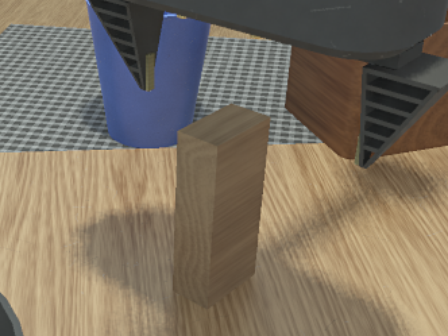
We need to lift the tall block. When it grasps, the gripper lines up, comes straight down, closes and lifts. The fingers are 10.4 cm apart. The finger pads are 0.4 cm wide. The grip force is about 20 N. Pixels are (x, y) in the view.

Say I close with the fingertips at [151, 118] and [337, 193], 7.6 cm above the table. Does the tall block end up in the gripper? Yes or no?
Yes
